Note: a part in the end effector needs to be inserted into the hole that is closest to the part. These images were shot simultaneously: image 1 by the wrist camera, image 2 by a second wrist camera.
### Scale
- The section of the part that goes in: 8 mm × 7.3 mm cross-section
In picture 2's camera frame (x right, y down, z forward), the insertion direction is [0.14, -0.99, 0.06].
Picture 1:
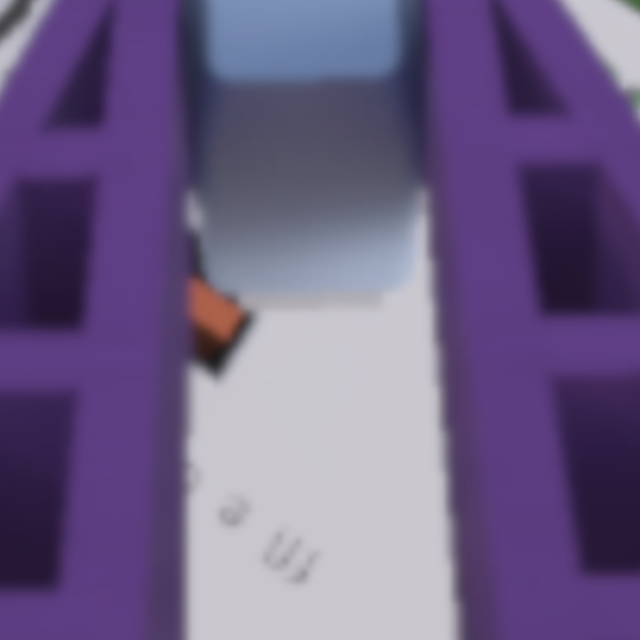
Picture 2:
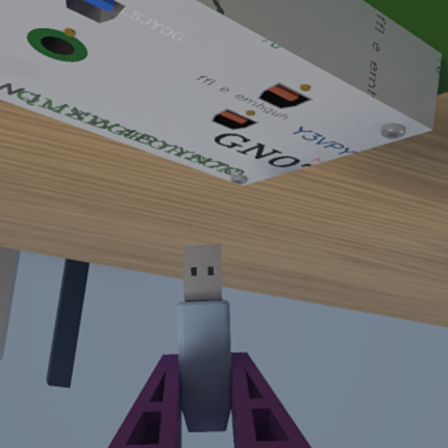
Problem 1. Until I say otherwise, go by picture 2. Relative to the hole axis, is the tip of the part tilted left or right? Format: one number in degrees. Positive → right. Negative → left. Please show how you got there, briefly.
Tip at [201, 245]
30 mm back along its center line: [205, 383]
If it were straight, that would be at [181, 383]
The difference has a component of 23.9 px right
At about 4.64 px/mm, that's 23.9 / 4.64 = 5.2 mm
Its rear end leans asin(5.2 / 30) = 10° that way, so its tip points left
=> -10
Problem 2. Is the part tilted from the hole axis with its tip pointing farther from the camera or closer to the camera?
Closer
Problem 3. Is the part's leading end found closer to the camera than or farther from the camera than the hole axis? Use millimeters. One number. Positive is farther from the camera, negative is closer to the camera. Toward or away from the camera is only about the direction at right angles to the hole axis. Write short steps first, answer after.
Tip at [201, 245], hole at [232, 120]
Gap along the axis ≈ 29.2 mm
Pushed straight in, it lands at [220, 115]
Its miss has a component of 3.9 px closer to the camera
Scale that way ≈ 1.92 px/mm
Offset = 3.9 / 1.92 = 2.0 mm
=> -2.0
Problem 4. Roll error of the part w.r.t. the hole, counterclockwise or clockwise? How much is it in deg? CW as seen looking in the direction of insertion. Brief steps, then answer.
Across its tip, its midline runs from [183, 246] to [220, 244]
Matched to the hole, that would run from [185, 245] to [216, 245]
So it's rolled about 33° counterclockwise
=> Counterclockwise, 33°
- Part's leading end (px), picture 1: [309, 247]
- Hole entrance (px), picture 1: [197, 297]
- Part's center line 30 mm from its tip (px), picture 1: [303, 56]
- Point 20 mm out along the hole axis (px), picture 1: [238, 241]
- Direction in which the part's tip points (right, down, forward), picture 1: [0.02, 0.47, 0.88]
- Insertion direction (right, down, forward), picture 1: [-0.15, 0.36, 0.92]
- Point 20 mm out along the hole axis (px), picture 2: [220, 208]
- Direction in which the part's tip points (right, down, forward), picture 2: [-0.03, -1.00, -0.05]
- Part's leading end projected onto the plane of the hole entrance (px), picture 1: [238, 328]
